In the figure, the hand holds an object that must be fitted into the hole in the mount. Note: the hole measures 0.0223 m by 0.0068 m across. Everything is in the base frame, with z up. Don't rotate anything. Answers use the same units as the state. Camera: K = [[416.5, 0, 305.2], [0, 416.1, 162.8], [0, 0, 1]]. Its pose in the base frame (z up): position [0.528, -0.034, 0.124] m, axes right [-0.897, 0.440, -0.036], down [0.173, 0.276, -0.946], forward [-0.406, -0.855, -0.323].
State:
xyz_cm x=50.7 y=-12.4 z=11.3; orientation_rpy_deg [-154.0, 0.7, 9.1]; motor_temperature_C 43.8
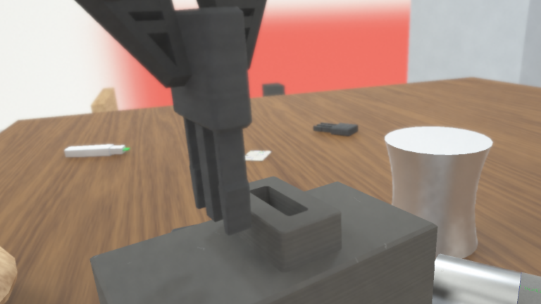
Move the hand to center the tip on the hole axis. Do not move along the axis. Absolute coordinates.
x=48.9 y=-13.2 z=11.3
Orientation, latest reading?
[-154.0, 0.7, 9.1]
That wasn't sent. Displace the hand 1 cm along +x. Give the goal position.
x=51.7 y=-12.4 z=11.3
